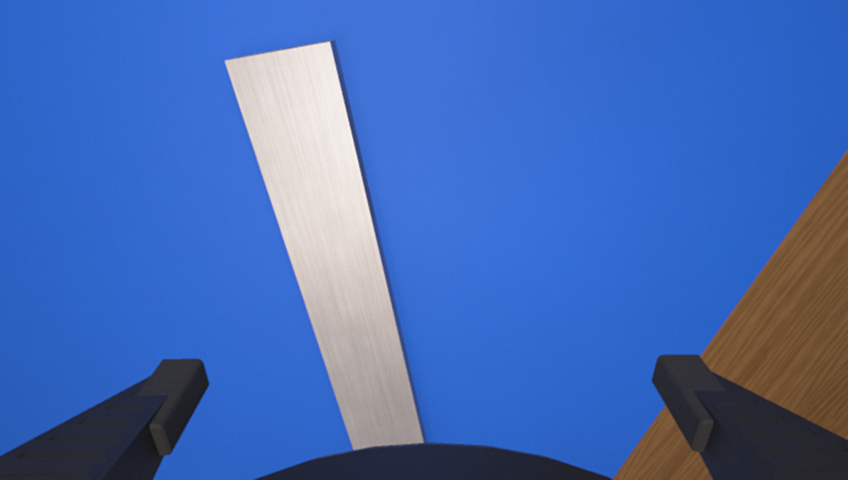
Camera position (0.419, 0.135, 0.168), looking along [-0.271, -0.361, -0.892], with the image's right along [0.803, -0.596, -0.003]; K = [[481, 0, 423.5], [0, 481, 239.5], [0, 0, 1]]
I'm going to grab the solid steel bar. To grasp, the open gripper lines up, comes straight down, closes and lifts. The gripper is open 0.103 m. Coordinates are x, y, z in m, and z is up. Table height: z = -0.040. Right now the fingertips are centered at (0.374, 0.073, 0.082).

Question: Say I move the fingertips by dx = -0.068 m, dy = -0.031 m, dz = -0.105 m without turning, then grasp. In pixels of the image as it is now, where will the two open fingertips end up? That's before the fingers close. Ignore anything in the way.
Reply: (246, 325) and (457, 323)

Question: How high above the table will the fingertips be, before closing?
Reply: 0.017 m

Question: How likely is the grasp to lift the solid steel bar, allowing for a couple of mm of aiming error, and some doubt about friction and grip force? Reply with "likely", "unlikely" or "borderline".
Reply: unlikely
